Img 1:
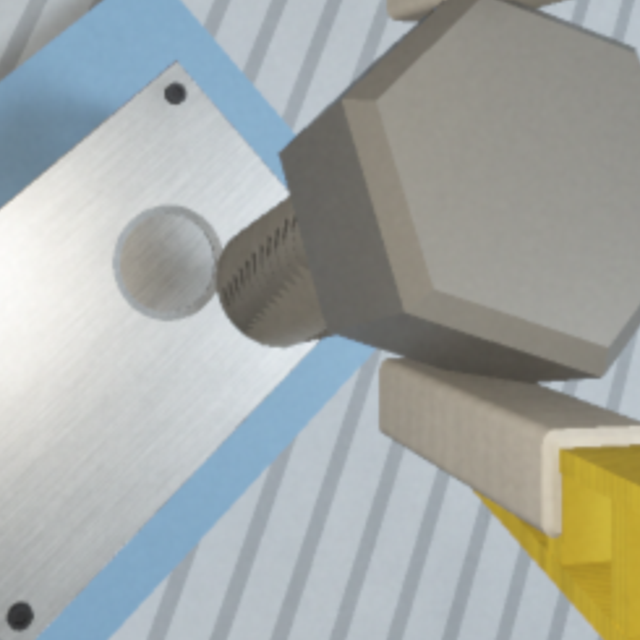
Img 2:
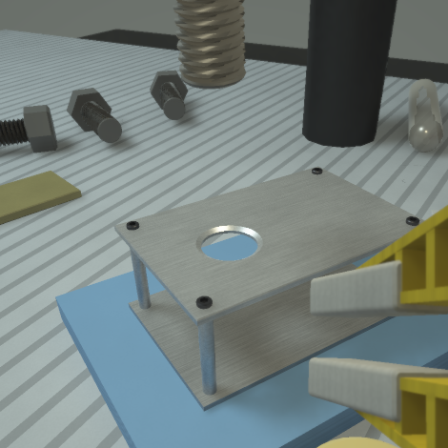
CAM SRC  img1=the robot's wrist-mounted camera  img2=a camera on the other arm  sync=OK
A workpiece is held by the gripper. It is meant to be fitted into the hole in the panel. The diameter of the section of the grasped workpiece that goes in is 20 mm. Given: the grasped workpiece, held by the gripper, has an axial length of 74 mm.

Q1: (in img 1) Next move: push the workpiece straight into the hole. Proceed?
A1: No. Swing the workpiece's rear end 8° toward the bottom of the picture, pivoting on its tip. Move the workpiece 4.7 mm to the left and 4.0 mm toward the top of the picture. Then guide it straight in.
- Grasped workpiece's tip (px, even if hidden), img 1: x=275, y=283
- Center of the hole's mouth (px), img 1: x=169, y=262
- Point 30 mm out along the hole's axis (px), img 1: x=205, y=259
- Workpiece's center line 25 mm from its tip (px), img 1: x=334, y=256
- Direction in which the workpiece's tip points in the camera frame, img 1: [-0.26, 0.33, 0.91]
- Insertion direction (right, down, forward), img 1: [-0.27, 0.19, 0.94]
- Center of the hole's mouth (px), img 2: x=229, y=242
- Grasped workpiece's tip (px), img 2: x=213, y=76
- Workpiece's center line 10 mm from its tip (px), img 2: x=210, y=40
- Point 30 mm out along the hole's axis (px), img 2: x=227, y=162
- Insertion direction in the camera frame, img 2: [0.02, 0.80, 0.60]
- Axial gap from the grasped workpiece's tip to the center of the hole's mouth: 55.0 mm
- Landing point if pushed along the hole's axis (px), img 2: x=218, y=235
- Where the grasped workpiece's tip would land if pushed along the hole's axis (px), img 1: x=190, y=281
